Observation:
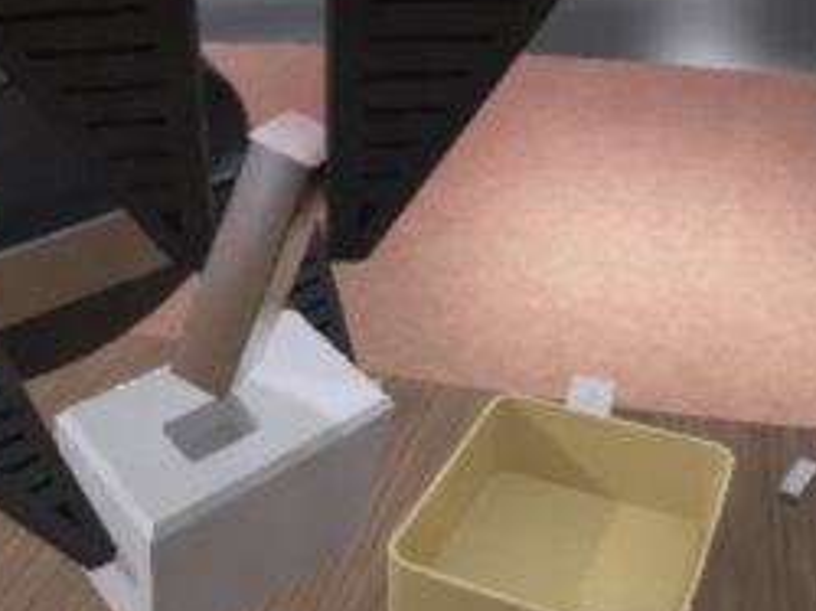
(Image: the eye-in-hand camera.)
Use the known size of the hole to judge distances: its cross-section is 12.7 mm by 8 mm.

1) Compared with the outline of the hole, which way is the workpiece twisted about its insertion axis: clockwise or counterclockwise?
It's twisted counterclockwise.
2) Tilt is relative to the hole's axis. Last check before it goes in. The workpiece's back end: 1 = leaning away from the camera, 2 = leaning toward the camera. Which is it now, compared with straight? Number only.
1
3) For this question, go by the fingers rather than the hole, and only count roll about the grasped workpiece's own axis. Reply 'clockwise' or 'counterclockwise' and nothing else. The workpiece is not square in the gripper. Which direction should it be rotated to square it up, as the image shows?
counterclockwise
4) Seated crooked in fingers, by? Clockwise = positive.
+24.6°
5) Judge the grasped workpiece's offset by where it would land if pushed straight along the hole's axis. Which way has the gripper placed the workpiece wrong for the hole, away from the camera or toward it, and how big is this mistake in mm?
Toward the camera, 5 mm.
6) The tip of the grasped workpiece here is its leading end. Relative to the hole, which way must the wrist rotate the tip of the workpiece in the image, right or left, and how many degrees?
Right, 12.5 degrees
